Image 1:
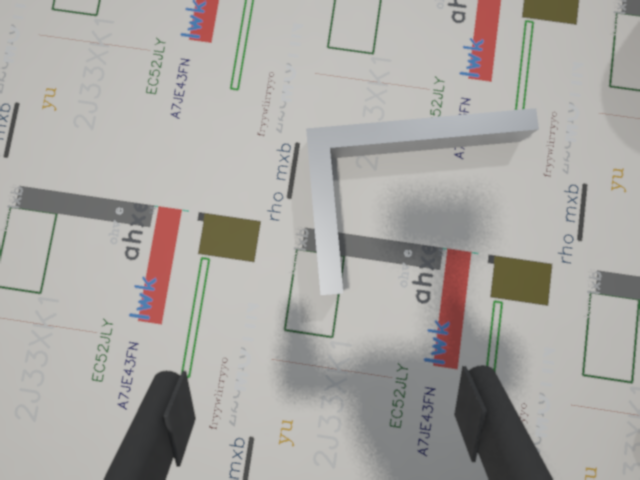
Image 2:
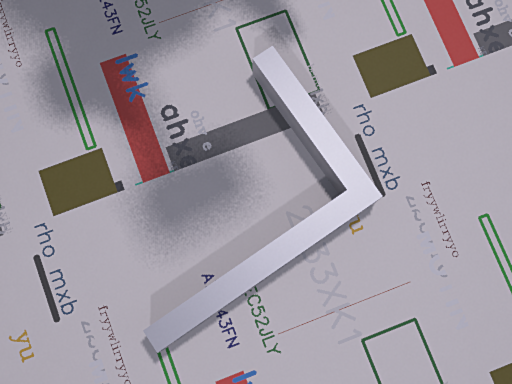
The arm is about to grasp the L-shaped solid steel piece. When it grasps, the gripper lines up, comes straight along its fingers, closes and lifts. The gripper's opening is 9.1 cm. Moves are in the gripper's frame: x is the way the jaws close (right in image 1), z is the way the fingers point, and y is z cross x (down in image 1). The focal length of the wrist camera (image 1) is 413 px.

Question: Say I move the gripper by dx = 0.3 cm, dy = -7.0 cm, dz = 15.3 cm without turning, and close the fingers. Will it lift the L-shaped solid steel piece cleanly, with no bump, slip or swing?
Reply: No

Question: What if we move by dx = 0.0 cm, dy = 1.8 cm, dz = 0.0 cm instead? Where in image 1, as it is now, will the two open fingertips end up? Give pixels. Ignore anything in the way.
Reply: (199, 431) and (451, 427)

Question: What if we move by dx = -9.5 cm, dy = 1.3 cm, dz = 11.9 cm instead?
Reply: (95, 265) and (242, 262)

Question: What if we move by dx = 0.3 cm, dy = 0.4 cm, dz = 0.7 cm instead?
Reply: (206, 387) and (457, 383)

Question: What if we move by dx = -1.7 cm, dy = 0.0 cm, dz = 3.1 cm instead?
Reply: (172, 337) and (393, 333)
